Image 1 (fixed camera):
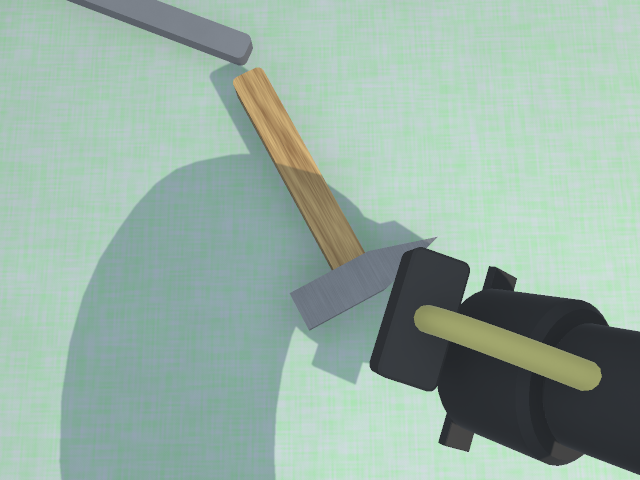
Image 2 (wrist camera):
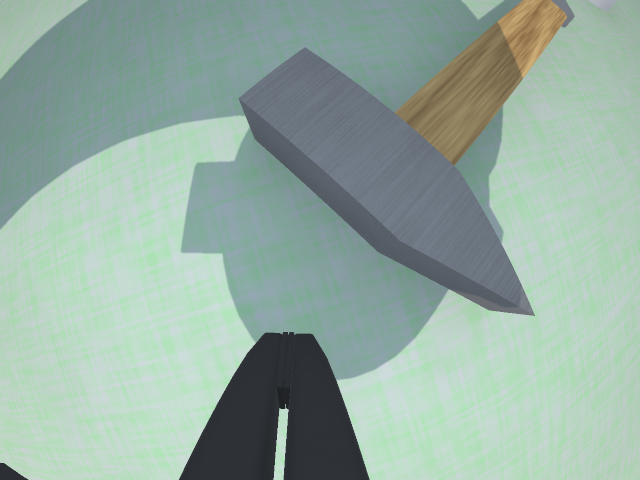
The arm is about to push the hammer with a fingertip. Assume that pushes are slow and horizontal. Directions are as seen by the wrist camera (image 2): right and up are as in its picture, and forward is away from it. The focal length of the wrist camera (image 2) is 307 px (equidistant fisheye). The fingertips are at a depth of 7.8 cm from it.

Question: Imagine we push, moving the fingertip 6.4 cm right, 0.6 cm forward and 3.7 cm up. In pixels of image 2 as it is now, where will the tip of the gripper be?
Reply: (498, 211)

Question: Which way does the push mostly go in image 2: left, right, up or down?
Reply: right

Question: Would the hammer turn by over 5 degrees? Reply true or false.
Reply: true

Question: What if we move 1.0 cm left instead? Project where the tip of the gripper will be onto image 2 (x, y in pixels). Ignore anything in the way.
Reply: (251, 342)

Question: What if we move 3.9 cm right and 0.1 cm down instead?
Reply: (431, 343)

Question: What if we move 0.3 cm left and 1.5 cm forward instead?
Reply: (283, 328)

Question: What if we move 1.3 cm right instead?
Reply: (337, 344)

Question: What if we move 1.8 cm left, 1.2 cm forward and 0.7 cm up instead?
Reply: (236, 308)

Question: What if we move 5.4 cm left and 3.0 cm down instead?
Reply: (134, 411)

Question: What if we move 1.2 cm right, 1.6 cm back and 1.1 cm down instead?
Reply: (335, 411)
